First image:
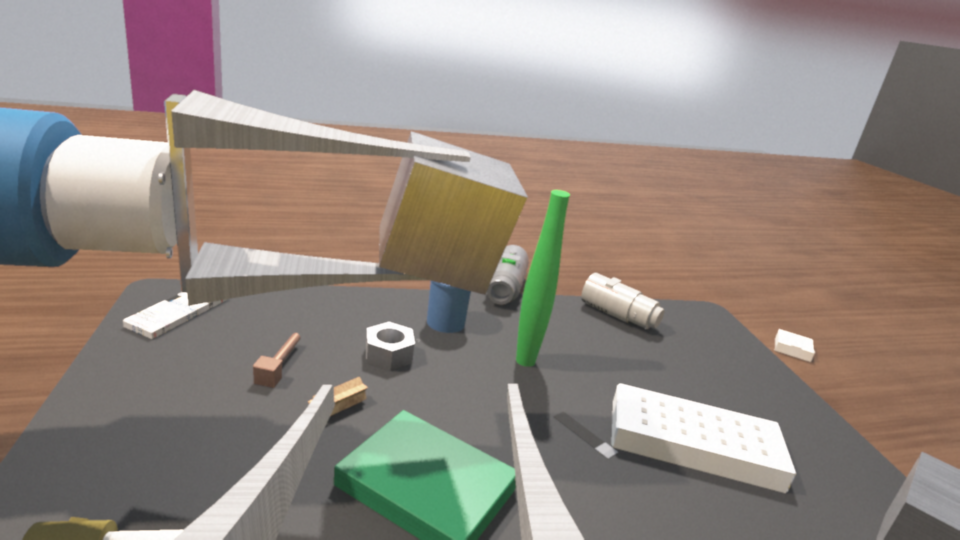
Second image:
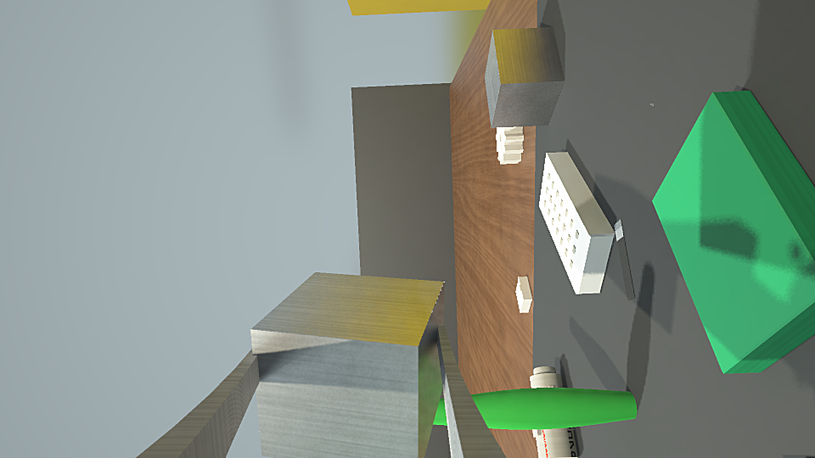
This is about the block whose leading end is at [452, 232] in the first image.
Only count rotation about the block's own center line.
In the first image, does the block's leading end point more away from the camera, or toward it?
Toward
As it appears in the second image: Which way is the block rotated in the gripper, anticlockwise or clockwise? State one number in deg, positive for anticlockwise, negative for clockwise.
-13
